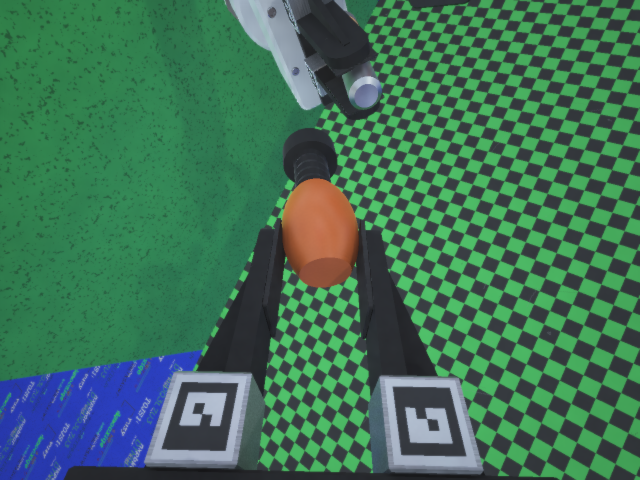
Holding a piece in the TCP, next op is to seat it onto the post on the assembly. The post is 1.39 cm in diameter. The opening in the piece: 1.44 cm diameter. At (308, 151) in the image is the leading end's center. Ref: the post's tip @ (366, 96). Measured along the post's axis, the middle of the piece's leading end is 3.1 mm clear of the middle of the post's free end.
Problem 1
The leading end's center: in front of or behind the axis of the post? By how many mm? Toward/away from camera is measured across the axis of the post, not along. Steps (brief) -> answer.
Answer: Leading end at (308, 151), post at (366, 96)
Gap along the axis ≈ 3.1 mm
Pushed straight on, it lands at (308, 147)
Its miss has a component of 33.7 px away from the viewer
Scale that way ≈ 2.07 px/mm
Offset = 33.7 / 2.07 = 16.3 mm
=> behind, 16.3 mm
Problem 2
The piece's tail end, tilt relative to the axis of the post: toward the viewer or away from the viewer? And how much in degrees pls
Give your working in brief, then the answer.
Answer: Leading end at (308, 151)
50 mm back along its center line: (320, 232)
If it were straight, that would be at (318, 234)
The difference has a component of 1.6 px toward the viewer
At about 1.84 px/mm, that's 1.6 / 1.84 = 0.9 mm
Its tail end leans asin(0.9 / 50) = 1° that way, so its leading end points away from the viewer
=> toward, 1 degree
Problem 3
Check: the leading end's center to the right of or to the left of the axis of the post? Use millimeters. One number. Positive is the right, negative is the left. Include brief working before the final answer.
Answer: Leading end at (308, 151), post at (366, 96)
Gap along the axis ≈ 3.1 mm
Pushed straight on, it lands at (308, 147)
Its miss has a component of 67.9 px to the left
Scale that way ≈ 2.31 px/mm
Offset = 67.9 / 2.31 = 29.4 mm
=> -29.4
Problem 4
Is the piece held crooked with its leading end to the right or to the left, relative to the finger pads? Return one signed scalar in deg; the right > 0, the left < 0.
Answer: -7
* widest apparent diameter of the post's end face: 26 px
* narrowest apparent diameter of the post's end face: 22 px
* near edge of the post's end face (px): (364, 84)
